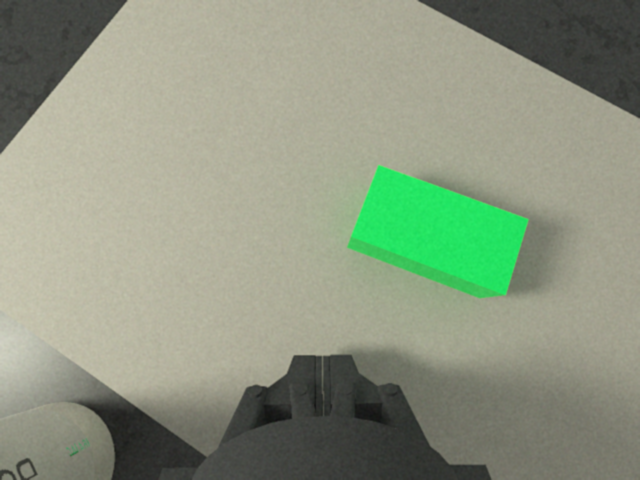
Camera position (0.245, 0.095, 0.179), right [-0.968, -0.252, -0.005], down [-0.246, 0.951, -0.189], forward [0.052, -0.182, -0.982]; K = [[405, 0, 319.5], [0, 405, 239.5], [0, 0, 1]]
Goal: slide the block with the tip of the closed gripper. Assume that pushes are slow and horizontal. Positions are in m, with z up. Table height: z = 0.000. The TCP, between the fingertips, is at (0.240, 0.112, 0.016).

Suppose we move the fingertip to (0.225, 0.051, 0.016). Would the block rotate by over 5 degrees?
Yes

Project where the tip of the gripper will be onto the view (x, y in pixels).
(395, 226)

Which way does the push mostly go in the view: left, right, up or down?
up

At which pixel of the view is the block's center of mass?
(431, 234)

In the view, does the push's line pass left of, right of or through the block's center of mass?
Left of it

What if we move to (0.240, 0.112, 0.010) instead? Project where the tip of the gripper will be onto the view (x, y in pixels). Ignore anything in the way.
(322, 363)

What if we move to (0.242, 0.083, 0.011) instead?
(336, 292)

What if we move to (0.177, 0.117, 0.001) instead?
(468, 413)

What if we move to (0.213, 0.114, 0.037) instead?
(399, 399)
